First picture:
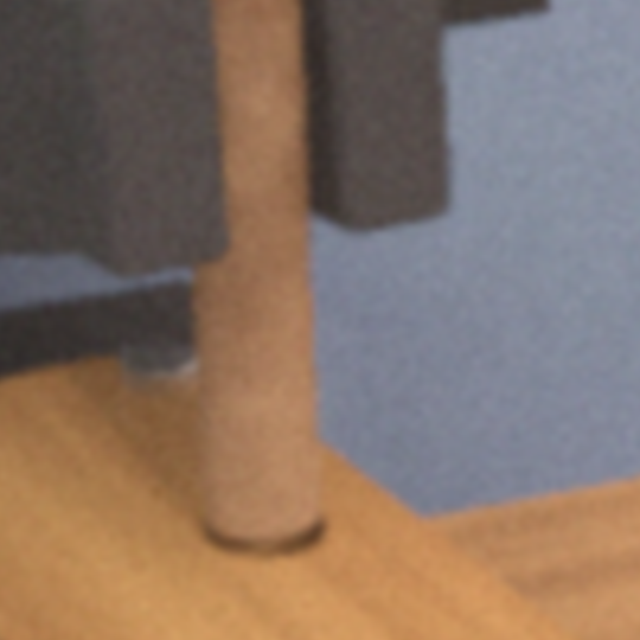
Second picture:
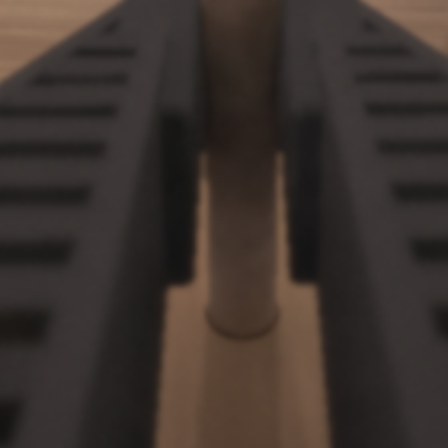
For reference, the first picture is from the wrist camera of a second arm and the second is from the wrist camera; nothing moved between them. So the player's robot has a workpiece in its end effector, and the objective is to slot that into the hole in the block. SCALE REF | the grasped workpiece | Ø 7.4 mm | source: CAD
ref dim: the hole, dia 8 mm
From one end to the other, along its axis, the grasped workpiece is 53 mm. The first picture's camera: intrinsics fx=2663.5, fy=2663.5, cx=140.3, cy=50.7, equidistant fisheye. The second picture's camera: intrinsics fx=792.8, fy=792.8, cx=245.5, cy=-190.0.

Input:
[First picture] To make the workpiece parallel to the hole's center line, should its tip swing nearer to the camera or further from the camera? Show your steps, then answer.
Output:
Tip at (263, 520)
30 mm back along its center line: (240, 66)
If it were straight, that would be at (265, 80)
The difference has a component of 17.8 px further from the camera
At about 5.74 px/mm, that's 17.8 / 5.74 = 3.1 mm
Its top leans asin(3.1 / 30) = 6° that way, so its tip points nearer to the camera
Answer: Further

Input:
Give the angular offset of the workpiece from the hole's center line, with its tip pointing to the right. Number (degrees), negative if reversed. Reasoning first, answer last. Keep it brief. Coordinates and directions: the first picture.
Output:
Tip at (263, 520)
30 mm back along its center line: (240, 66)
If it were straight, that would be at (265, 80)
The difference has a component of 24.7 px to the left
At about 16.63 px/mm, that's 24.7 / 16.63 = 1.5 mm
Its top leans asin(1.5 / 30) = 3° that way, so its tip points to the right
Answer: +3
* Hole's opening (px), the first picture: (263, 527)
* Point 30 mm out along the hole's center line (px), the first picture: (265, 88)
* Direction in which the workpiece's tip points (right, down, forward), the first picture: [0.06, 0.97, 0.23]
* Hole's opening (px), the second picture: (242, 311)
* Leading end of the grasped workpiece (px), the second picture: (242, 308)
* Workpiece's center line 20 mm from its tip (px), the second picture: (241, 144)
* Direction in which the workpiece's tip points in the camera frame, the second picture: [0.00, 0.97, 0.23]
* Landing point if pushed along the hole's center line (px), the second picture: (242, 312)
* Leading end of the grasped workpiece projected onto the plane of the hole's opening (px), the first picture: (263, 526)

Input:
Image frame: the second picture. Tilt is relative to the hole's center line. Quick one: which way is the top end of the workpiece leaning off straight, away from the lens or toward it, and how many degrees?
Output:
Toward the lens, 7°
